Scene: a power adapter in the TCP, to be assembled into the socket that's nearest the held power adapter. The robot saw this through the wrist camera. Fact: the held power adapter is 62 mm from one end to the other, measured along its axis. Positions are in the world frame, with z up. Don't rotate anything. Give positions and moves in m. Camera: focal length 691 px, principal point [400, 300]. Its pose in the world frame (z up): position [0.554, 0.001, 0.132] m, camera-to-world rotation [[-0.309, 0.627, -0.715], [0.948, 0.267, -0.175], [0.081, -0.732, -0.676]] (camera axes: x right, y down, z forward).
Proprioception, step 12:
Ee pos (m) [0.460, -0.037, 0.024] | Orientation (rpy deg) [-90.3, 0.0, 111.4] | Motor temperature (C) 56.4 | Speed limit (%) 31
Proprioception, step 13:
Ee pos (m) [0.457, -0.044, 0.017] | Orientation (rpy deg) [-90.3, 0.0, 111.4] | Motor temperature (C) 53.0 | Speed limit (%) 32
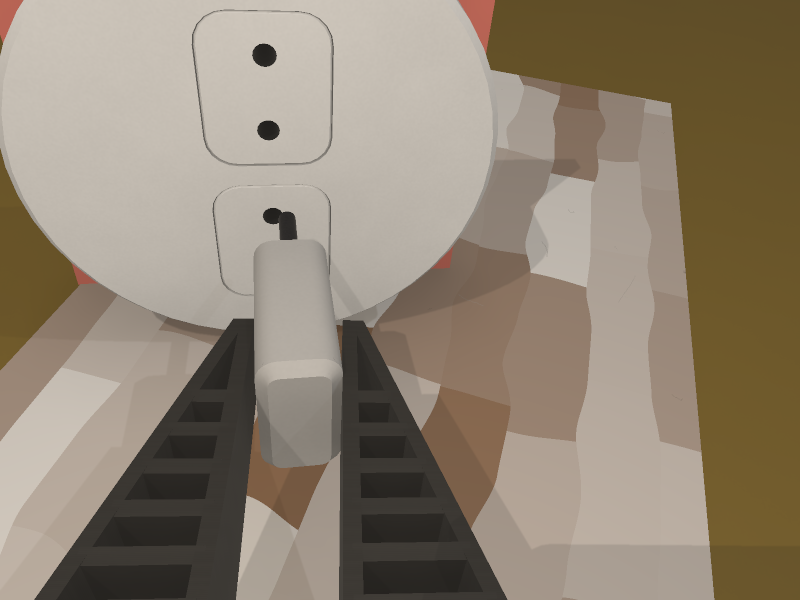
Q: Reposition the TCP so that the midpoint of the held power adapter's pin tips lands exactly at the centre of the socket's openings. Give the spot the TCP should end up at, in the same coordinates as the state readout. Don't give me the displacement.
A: [0.453, -0.050, 0.013]

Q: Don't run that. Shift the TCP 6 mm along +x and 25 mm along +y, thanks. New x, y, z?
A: [0.463, -0.019, 0.017]
